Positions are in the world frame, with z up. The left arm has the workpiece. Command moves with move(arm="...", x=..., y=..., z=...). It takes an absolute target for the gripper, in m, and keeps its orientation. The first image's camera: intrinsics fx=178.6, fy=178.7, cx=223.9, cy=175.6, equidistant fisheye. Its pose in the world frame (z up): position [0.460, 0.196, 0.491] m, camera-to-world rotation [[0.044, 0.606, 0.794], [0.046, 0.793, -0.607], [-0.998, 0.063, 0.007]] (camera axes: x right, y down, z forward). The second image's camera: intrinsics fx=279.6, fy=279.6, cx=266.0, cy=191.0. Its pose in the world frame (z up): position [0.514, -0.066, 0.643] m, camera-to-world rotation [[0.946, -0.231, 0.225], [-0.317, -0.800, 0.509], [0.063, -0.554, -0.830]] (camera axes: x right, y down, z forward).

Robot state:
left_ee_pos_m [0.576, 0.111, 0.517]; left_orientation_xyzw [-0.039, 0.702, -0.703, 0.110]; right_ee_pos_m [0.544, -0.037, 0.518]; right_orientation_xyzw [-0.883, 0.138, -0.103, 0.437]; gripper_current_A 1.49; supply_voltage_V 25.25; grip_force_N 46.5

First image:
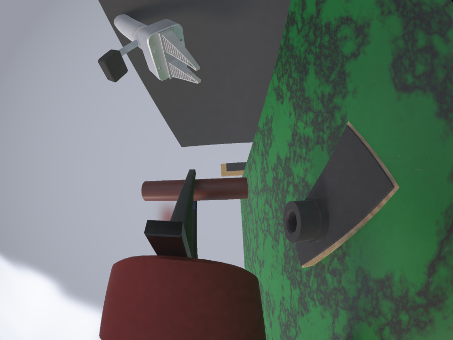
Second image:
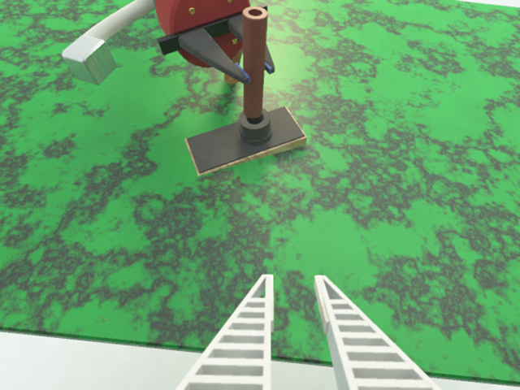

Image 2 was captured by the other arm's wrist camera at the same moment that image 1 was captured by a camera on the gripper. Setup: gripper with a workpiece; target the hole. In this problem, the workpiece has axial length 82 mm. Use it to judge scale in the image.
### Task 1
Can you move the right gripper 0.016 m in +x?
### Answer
move(arm="right", x=0.560, y=-0.037, z=0.518)
